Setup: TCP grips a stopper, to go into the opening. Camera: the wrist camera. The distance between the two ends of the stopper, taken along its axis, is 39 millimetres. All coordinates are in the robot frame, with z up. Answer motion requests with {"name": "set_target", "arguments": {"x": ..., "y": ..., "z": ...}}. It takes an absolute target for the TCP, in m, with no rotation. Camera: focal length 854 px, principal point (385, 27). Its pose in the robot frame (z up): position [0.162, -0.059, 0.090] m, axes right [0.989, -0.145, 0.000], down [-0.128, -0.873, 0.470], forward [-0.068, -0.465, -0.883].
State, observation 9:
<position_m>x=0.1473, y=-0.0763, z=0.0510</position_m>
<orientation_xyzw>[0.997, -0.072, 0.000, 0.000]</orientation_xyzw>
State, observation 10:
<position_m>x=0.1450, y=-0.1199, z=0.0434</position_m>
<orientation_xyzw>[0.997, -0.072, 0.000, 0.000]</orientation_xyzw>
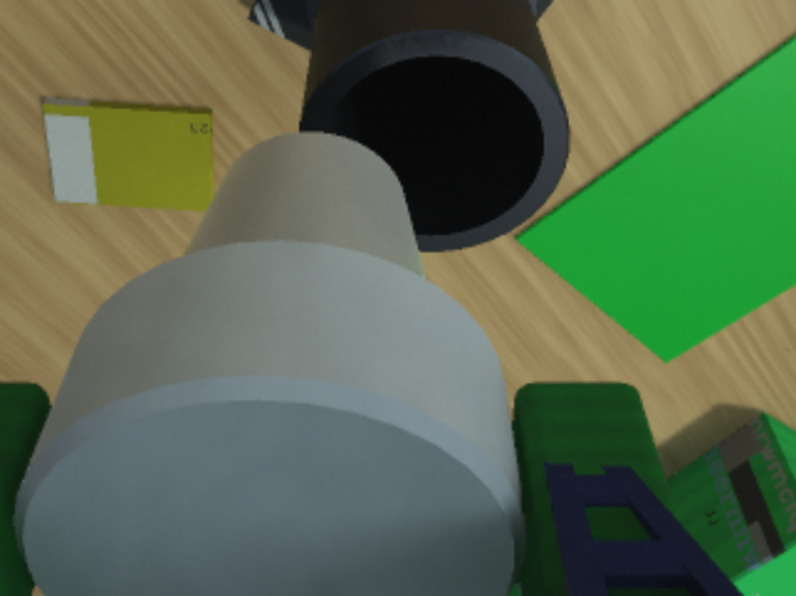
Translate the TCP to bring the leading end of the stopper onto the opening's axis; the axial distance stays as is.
{"name": "set_target", "arguments": {"x": 0.1591, "y": -0.1213, "z": 0.0434}}

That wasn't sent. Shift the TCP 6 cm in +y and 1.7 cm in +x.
{"name": "set_target", "arguments": {"x": 0.1620, "y": -0.0599, "z": 0.0434}}

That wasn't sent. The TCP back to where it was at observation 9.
{"name": "set_target", "arguments": {"x": 0.1473, "y": -0.0763, "z": 0.0510}}

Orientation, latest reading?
[0.997, -0.072, 0.000, 0.000]
